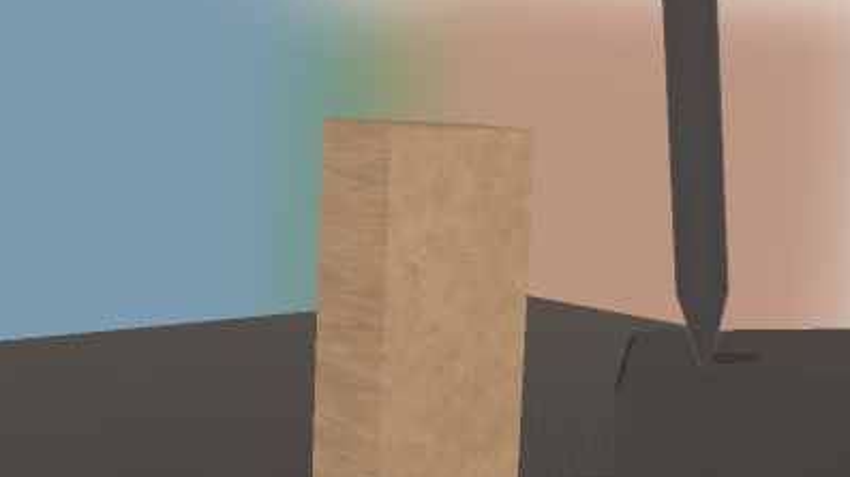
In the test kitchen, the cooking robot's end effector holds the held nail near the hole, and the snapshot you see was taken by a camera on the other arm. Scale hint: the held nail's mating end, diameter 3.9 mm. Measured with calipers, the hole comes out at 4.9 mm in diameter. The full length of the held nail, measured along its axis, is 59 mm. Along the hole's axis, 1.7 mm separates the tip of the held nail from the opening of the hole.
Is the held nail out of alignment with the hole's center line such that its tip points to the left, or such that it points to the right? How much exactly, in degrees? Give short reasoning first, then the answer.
Tip at [705, 370]
20 mm back along its center line: [693, 92]
If it were straight, that would be at [702, 92]
The difference has a component of 8.4 px to the left
At about 14.19 px/mm, that's 8.4 / 14.19 = 0.6 mm
Its back end leans asin(0.6 / 20) = 2° that way, so its tip points to the right
Answer: 2° right
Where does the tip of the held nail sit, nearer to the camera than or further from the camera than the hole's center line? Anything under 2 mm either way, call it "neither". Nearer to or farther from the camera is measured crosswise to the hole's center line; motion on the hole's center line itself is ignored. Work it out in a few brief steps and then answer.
Tip at [705, 370], hole at [730, 358]
Gap along the axis ≈ 1.7 mm
Pushed straight in, it lands at [705, 392]
Its miss has a component of 34.5 px nearer to the camera
Scale that way ≈ 2.38 px/mm
Offset = 34.5 / 2.38 = 14.5 mm
Answer: Nearer
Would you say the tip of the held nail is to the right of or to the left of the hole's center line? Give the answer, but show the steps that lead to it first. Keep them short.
Tip at [705, 370], hole at [730, 358]
Gap along the axis ≈ 1.7 mm
Pushed straight in, it lands at [705, 392]
Its miss has a component of 25.3 px to the left
Scale that way ≈ 12.83 px/mm
Offset = 25.3 / 12.83 = 2.0 mm
Answer: Left
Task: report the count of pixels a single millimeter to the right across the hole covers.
12.0
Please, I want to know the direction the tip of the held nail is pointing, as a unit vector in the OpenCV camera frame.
[0.03, 0.99, 0.17]
